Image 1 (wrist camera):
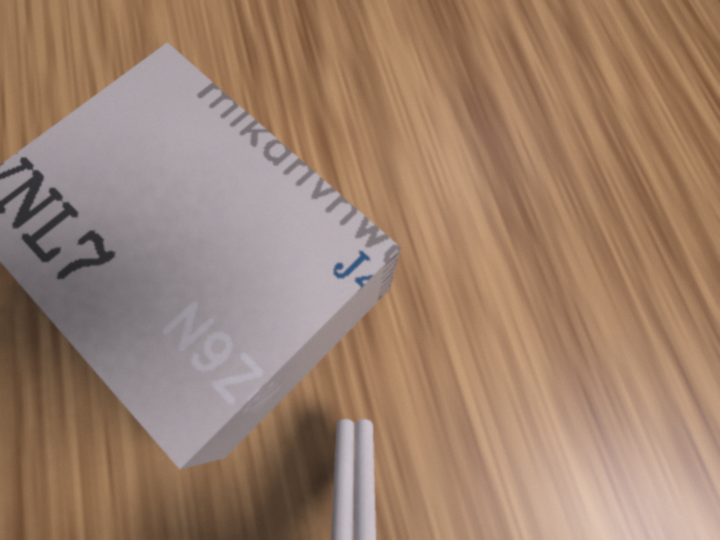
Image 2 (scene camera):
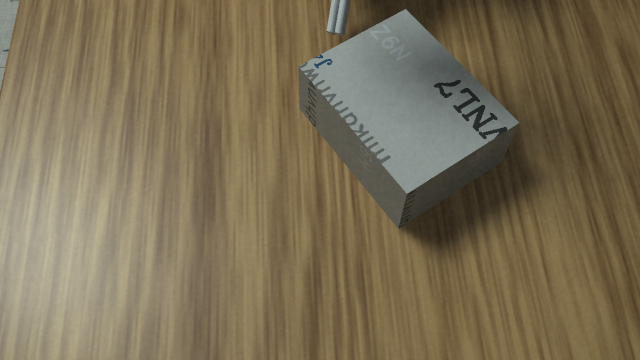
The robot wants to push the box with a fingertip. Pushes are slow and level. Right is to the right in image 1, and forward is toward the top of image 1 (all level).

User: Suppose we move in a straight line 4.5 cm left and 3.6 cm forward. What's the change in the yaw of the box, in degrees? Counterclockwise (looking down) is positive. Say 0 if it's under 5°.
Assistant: -15

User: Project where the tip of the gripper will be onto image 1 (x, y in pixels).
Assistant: (184, 297)
